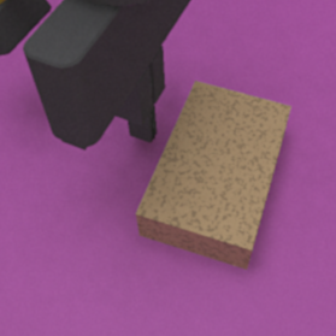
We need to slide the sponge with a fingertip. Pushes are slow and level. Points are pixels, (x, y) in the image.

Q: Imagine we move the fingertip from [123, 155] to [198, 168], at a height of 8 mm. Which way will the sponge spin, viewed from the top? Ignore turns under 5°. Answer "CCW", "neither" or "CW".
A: neither
